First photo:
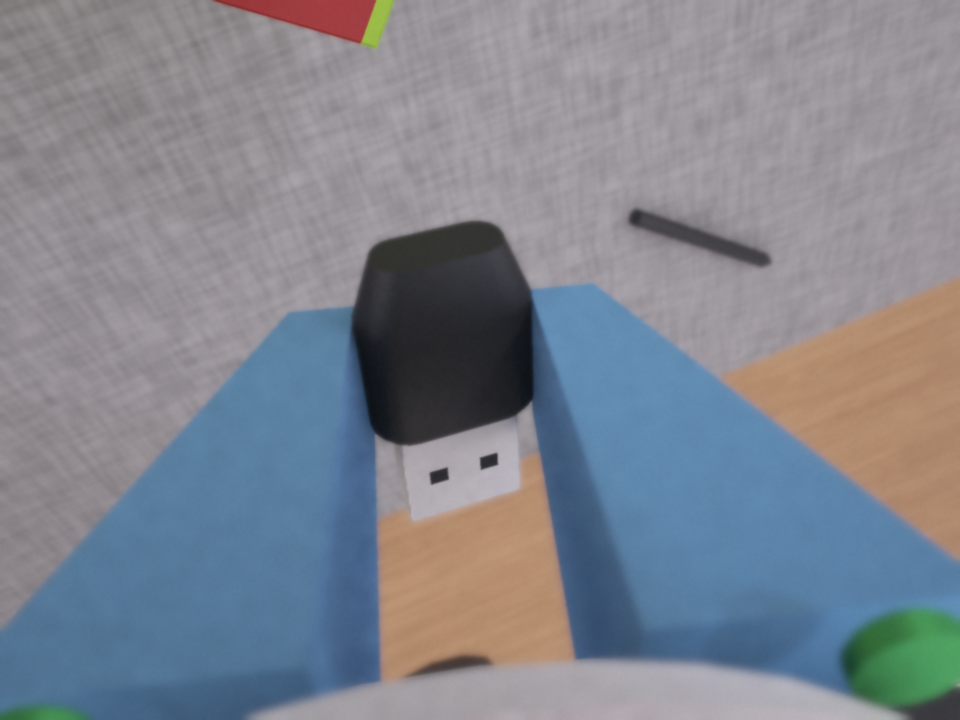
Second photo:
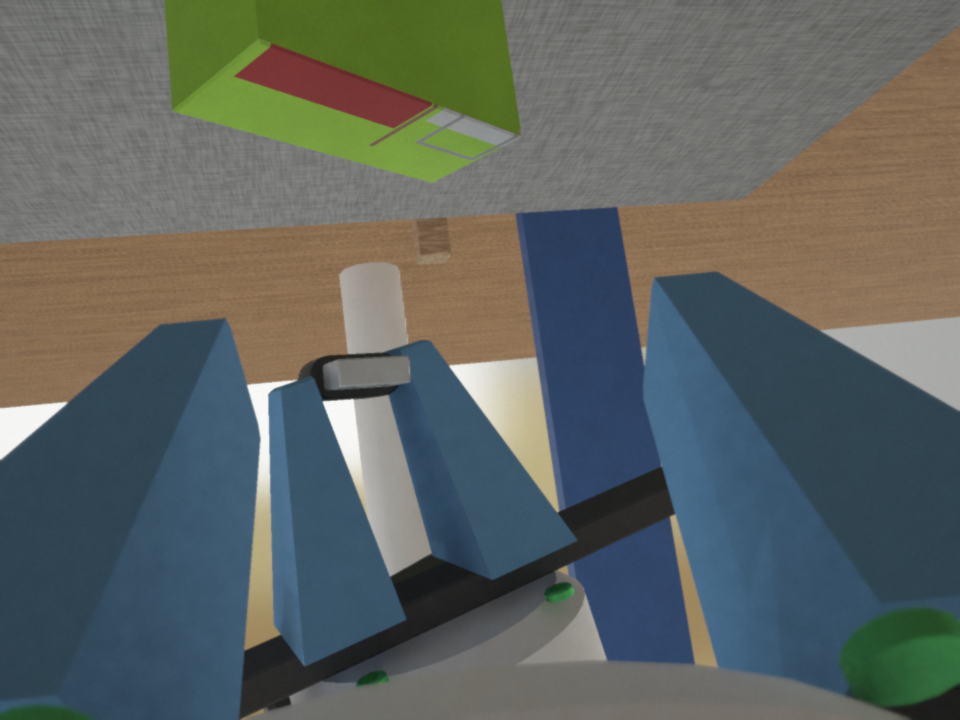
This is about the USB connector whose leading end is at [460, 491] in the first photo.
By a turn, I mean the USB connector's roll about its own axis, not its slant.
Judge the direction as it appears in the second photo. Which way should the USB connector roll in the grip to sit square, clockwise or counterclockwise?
Counterclockwise

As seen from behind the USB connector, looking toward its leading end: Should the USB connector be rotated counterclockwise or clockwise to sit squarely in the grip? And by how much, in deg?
Clockwise, 15°

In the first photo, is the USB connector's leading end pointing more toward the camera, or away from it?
Away
